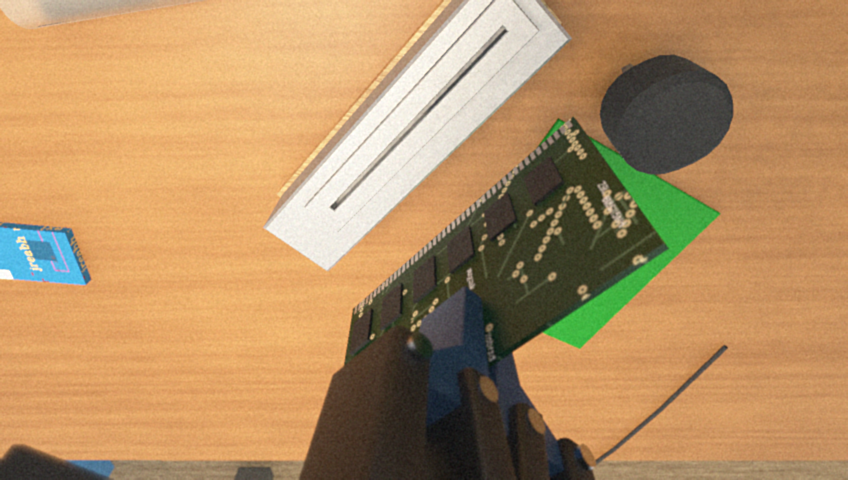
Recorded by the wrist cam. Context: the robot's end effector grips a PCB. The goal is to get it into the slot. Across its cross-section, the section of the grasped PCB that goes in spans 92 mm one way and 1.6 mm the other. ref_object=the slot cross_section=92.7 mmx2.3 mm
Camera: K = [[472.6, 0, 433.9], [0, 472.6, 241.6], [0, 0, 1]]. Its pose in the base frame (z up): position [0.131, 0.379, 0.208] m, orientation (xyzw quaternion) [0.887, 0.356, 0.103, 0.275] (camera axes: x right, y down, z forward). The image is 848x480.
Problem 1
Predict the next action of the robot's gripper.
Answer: Swing the PCB's back end 2° left, pivoting on its leading end. Shift the PCB 15 mm left and 12 mm to the near side. Then slide it straight in.

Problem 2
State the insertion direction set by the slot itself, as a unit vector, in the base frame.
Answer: [0.00, 0.00, -1.00]

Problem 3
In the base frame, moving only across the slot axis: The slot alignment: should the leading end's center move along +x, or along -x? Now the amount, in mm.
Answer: -x, 20 mm

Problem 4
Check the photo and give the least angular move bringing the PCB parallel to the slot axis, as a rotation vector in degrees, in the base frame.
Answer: [0, -3, 0]

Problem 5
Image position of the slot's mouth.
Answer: [408, 129]

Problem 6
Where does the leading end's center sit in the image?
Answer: [450, 226]

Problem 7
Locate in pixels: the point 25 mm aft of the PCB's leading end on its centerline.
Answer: [455, 281]

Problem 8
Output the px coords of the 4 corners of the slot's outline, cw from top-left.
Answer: [498, 30], [503, 35], [336, 208], [332, 204]

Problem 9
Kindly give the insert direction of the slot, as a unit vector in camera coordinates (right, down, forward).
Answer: [0.01, -0.56, 0.83]

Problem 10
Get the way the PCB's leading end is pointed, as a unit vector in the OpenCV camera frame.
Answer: [-0.03, -0.59, 0.81]

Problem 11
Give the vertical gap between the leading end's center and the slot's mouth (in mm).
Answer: 44 mm

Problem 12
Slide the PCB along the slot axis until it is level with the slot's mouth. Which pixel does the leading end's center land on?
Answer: [448, 163]
